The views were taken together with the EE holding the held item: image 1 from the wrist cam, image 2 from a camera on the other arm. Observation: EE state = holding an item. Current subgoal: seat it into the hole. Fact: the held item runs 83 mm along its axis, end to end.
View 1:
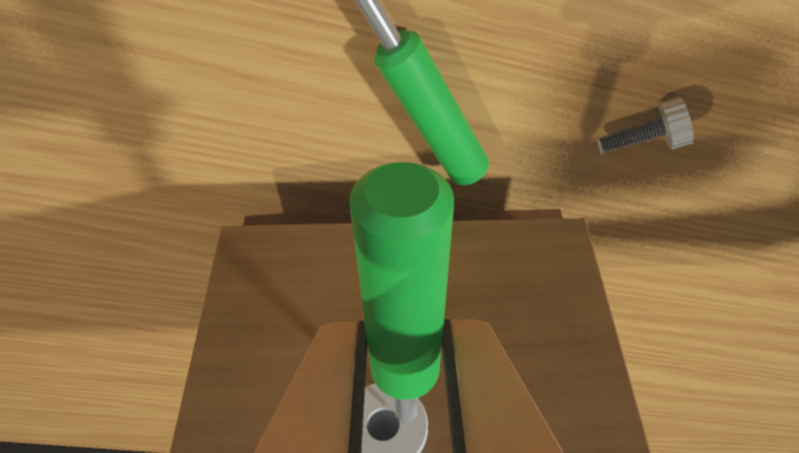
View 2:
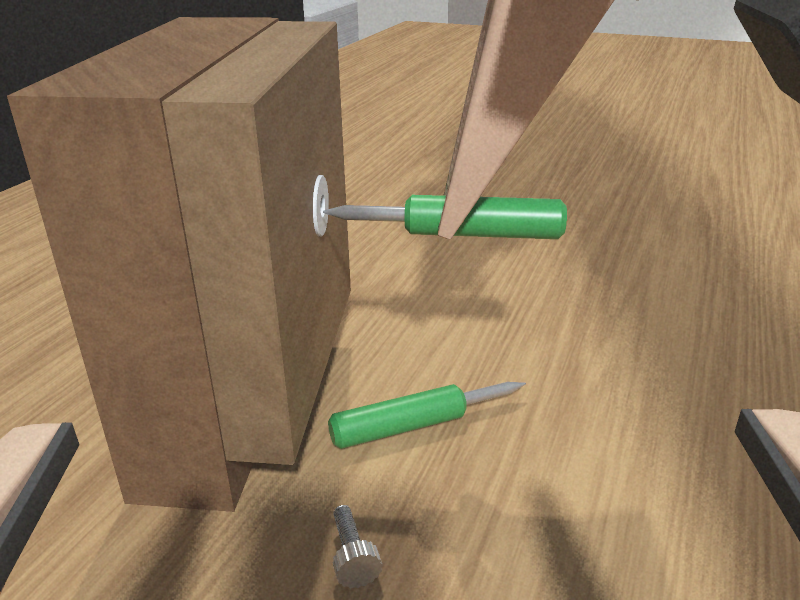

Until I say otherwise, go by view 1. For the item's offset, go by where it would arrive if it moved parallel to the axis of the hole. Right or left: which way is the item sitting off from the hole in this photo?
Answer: right
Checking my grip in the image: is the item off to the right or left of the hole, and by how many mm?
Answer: Right, 6 mm
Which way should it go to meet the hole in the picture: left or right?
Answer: Left
